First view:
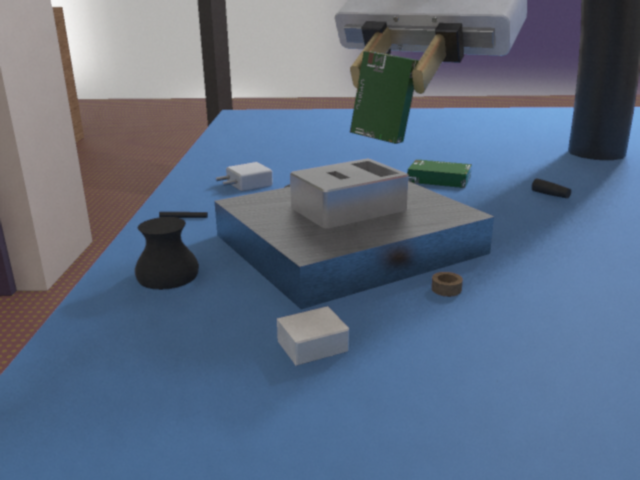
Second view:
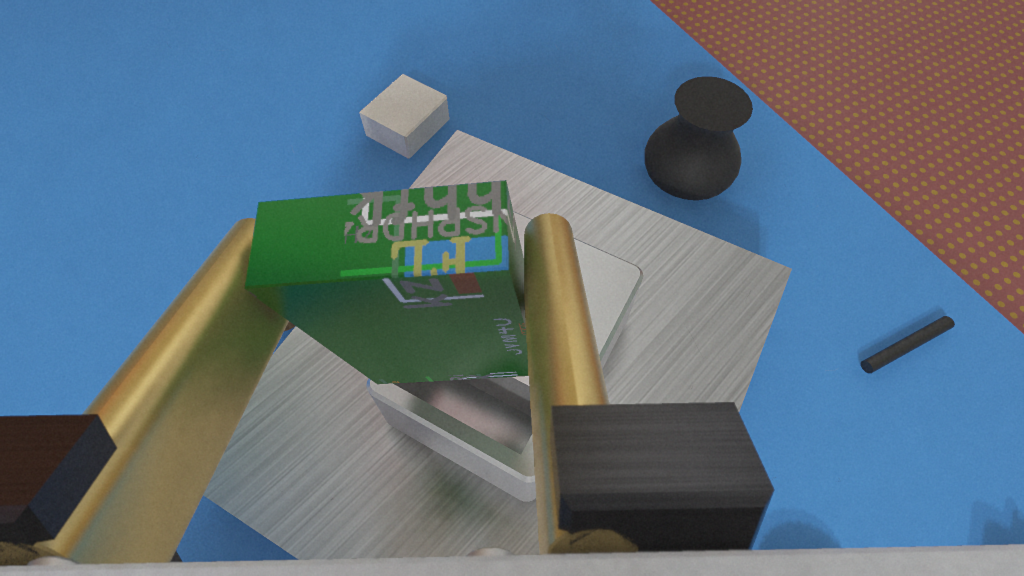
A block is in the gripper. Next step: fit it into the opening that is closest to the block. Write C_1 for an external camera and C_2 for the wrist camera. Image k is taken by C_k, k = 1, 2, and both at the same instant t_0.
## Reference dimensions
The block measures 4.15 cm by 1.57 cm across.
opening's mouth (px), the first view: (374, 168)
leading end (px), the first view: (376, 137)
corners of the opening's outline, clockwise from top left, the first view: (350, 163), (368, 160), (400, 173), (380, 177)
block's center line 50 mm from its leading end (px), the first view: (388, 74)
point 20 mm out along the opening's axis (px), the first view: (375, 144)
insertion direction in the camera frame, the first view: [0.01, 0.92, 0.39]
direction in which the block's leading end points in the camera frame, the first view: [-0.15, 0.93, 0.34]
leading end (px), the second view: (457, 350)
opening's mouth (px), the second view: (469, 389)
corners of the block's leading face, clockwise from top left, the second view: (381, 326), (536, 316), (539, 375), (377, 384)
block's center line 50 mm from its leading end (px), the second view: (401, 270)
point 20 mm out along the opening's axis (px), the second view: (465, 363)
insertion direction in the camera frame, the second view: [0.00, 0.50, 0.87]
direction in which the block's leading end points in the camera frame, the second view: [0.11, 0.38, 0.92]
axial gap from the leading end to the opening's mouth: 26 mm
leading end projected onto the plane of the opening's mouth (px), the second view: (464, 386)
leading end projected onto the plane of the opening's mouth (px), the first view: (375, 169)

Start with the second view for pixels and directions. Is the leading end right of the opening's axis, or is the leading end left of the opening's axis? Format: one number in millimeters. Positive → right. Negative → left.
-1

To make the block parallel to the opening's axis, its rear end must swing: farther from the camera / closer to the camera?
farther

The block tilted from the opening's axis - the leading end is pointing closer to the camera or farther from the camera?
farther

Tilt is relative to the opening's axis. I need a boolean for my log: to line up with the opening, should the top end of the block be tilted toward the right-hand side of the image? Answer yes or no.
yes

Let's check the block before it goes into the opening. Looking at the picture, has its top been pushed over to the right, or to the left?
Left

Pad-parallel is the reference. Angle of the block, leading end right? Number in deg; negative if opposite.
7

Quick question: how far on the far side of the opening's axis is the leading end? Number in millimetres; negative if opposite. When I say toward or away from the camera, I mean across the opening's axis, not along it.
1

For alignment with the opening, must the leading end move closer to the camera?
yes

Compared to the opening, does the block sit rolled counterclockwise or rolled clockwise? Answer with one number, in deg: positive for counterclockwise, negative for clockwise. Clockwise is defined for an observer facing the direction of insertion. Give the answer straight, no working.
30

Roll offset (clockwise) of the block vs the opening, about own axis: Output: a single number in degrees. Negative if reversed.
-30
